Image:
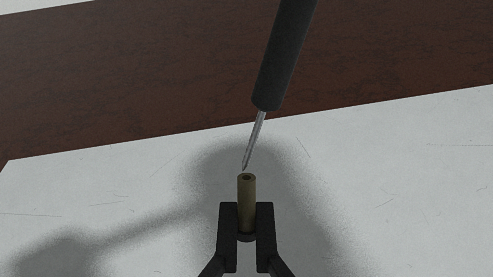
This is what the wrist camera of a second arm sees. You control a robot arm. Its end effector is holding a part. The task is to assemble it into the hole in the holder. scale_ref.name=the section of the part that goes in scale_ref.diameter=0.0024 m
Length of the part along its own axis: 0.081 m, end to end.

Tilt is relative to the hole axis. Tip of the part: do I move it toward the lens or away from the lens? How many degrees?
Toward the lens, 11°
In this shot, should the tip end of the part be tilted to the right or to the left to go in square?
It should be tilted to the right.
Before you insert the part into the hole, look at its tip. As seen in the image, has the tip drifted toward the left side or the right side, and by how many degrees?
The left side, 14 degrees
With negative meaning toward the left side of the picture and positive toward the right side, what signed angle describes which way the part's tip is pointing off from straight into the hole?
-14°
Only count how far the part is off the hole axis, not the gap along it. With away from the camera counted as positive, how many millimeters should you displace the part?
-3.0 mm
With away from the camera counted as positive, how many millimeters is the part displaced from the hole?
3.0 mm
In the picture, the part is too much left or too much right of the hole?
Too much left
